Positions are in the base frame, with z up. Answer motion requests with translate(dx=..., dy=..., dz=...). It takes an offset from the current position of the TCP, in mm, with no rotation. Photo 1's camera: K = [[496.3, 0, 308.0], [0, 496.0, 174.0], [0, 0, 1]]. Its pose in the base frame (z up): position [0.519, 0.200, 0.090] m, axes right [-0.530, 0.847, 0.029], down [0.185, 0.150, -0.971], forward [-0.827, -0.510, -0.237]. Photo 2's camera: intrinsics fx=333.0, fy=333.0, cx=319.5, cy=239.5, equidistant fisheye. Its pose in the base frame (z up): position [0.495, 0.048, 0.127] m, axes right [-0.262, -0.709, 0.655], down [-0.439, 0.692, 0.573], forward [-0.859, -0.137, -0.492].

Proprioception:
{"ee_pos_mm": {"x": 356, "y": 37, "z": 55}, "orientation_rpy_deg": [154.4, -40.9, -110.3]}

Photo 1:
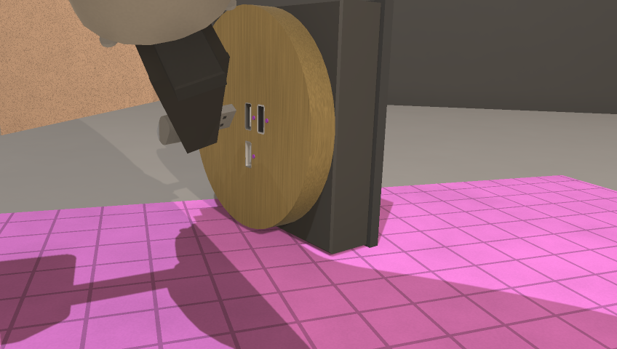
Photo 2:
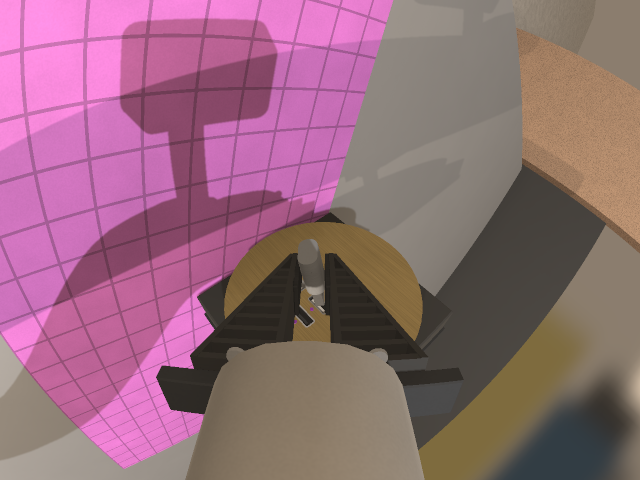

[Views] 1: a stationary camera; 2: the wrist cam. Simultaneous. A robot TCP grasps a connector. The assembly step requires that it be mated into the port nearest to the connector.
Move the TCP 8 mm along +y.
translate(dx=0, dy=8, dz=0)
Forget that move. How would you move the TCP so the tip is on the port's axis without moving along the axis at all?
translate(dx=0, dy=0, dz=-1)
